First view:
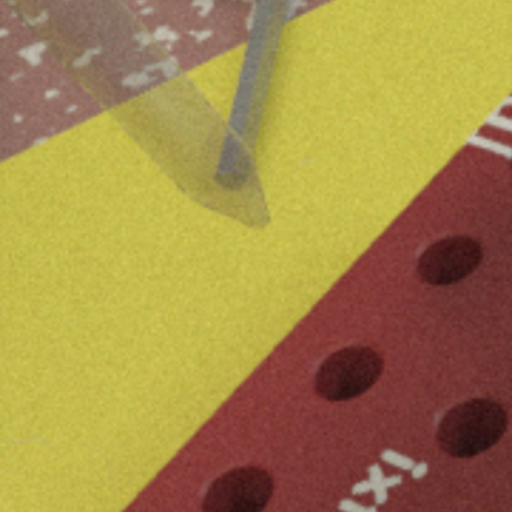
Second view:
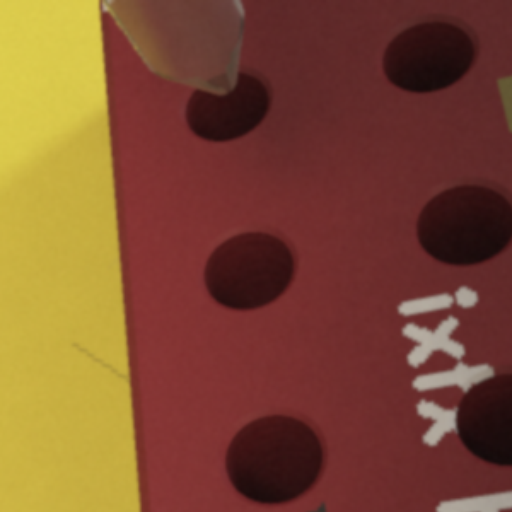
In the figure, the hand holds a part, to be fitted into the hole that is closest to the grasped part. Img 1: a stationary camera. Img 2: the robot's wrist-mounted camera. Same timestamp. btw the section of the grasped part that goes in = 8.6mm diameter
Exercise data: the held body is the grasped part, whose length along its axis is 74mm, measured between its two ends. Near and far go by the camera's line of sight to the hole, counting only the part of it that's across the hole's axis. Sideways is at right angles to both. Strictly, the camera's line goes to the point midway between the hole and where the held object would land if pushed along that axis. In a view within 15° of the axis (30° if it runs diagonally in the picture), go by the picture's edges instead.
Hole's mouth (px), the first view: (346, 370)
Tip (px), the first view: (262, 222)
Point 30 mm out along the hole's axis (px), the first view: (233, 205)
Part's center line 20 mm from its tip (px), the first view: (144, 90)
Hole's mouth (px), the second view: (247, 267)
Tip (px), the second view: (223, 83)
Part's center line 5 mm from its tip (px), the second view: (203, 50)
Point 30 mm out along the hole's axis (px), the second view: (180, 83)
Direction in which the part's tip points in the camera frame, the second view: [0.47, 0.33, 0.82]
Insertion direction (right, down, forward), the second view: [0.35, 0.42, 0.84]
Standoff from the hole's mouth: 28 mm
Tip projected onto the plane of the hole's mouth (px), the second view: (280, 258)
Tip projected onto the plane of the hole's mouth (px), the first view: (366, 377)
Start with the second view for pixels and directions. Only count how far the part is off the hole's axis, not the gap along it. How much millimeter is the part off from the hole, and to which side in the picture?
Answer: 3 mm to the right
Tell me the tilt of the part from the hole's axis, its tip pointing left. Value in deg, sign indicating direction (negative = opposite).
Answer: -8
